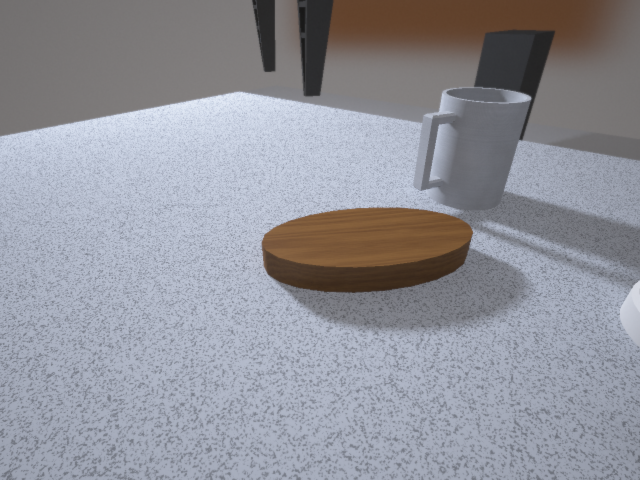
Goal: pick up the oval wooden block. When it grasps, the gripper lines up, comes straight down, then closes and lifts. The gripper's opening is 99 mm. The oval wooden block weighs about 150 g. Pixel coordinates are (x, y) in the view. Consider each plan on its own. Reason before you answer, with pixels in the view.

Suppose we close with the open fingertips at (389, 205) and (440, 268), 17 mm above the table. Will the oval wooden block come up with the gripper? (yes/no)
Way in: clear.
The fingers overlap it by 6 mm from their tips.
Width at the pads: 77 mm
Once gripped, the pads press on it about 10° from head-on.
Weight: about 150 g
Center of mass: (368, 245), 37 mm horizontally from the middle of where it's gripped
The pads can hold that.
Answer: yes

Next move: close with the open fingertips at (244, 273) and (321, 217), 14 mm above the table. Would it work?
Way in: clear.
The fingers overlap it by 9 mm from their tips.
They meet a corner or a slope.
That's too steep for friction to hold.
Answer: No

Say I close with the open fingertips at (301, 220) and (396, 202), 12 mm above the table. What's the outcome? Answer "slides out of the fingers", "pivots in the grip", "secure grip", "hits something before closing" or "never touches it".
Way in: clear.
Between the pads: nothing. They close 7 mm to the side of it.
Answer: never touches it

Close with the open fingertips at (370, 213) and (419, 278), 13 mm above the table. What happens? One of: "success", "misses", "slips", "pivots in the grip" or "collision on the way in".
Way in: clear.
The fingers overlap it by 9 mm from their tips.
Width at the pads: 84 mm
Once gripped, the pads press on it head-on.
Weight: about 150 g
Center of mass: (368, 245), 19 mm horizontally from the middle of where it's gripped
The pads can hold that.
Answer: success

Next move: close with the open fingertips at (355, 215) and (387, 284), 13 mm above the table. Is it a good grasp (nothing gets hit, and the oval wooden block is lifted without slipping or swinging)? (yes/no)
Way in: clear.
The fingers overlap it by 9 mm from their tips.
Width at the pads: 85 mm
Once gripped, the pads press on it head-on.
Weight: about 150 g
Center of mass: (368, 245), 3 mm horizontally from the middle of where it's gripped
The pads can hold that.
Answer: yes

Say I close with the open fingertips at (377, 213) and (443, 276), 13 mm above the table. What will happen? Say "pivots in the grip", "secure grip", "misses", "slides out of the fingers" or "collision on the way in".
Way in: clear.
The fingers overlap it by 9 mm from their tips.
Width at the pads: 82 mm
Once gripped, the pads press on it about 10° from head-on.
Weight: about 150 g
Center of mass: (368, 245), 30 mm horizontally from the middle of where it's gripped
The pads can hold that.
Answer: secure grip

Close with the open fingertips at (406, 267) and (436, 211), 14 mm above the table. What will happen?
Way in: a finger hits the oval wooden block at (411, 262).
Answer: A finger hits the oval wooden block on the way in.

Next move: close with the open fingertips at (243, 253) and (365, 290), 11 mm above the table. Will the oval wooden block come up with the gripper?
Way in: clear.
The fingers overlap it by 11 mm from their tips.
They only catch its edge, so the first finger pushes it aside.
Answer: No
